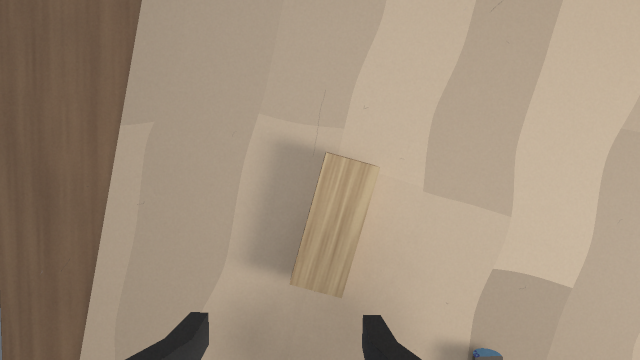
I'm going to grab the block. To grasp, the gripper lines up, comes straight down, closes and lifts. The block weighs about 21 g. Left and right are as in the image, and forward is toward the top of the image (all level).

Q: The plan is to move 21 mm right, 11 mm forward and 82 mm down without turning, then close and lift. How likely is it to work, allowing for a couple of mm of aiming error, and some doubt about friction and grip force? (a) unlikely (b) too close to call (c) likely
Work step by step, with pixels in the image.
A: Open fingertips: (292, 232) and (385, 233)
Their height above the table: 22 mm
Way in: clear.
Between the pads: nothing. They close 6 mm short of it.
Answer: a

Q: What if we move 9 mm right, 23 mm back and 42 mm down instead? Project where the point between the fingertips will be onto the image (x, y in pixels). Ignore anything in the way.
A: (314, 332)

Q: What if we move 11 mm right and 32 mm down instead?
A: (320, 290)

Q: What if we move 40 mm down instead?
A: (293, 282)
